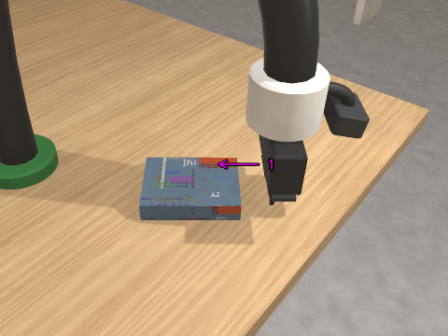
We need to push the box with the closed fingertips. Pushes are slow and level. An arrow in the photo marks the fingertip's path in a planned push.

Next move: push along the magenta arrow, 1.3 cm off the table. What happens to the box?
It slides, and turns counterclockwise by about 10° (seen from above).
